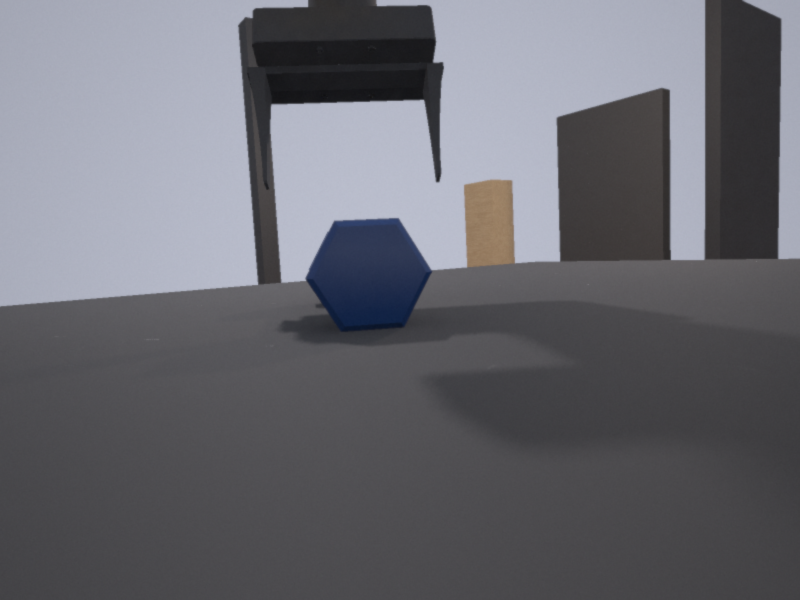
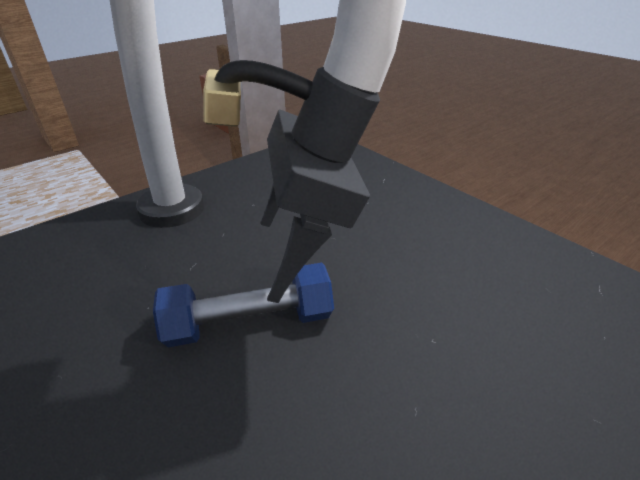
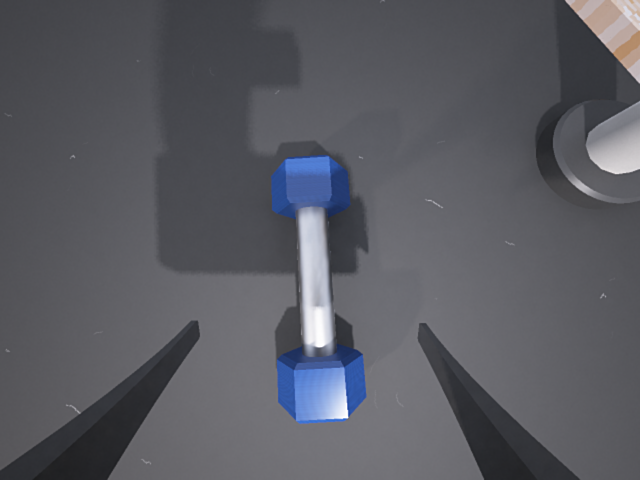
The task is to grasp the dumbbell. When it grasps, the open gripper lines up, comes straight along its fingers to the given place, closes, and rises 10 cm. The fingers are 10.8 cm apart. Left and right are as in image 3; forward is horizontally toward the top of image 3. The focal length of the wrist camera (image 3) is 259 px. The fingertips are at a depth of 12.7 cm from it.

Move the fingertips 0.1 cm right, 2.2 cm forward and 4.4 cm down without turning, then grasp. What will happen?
It slips out of the fingers as they lift.

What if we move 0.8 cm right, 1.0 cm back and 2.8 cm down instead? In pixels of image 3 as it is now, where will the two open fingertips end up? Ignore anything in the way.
[233, 338] and [416, 340]

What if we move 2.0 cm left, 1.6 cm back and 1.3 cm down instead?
[171, 355] and [373, 358]

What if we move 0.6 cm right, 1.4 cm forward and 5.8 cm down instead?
[246, 295] and [396, 296]

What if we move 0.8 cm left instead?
[182, 328] and [401, 330]

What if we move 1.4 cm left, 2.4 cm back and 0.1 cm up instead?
[165, 381] and [393, 384]

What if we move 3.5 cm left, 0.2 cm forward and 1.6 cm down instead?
[150, 318] and [343, 320]

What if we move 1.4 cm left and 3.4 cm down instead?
[202, 318] and [375, 320]

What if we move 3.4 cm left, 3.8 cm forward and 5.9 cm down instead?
[196, 261] and [340, 262]
